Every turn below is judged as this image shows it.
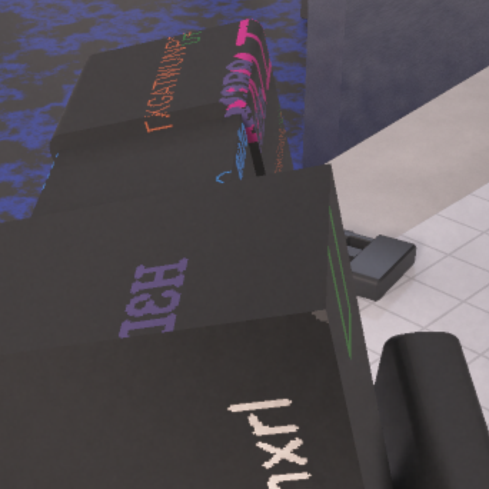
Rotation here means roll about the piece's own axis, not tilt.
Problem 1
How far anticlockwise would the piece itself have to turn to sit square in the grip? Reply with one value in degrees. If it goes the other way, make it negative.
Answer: -16.7
